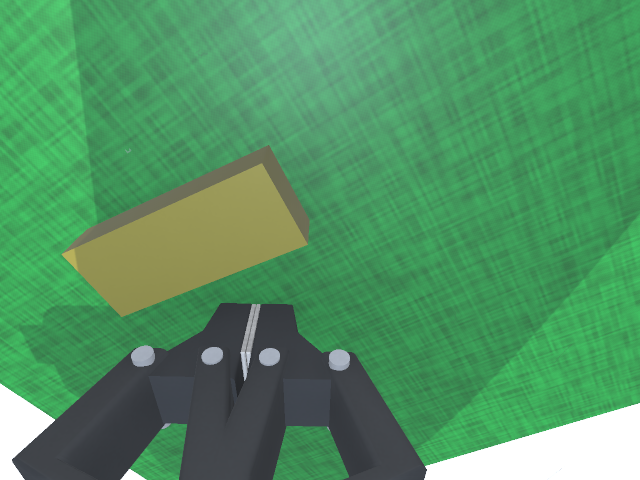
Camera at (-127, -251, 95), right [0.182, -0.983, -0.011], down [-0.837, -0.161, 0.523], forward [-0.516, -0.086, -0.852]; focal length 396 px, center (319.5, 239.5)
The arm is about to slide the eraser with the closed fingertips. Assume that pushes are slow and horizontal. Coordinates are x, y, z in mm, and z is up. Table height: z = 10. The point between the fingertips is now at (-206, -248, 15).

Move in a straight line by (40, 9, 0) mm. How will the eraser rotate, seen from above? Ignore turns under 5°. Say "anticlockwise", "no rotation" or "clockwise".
anticlockwise
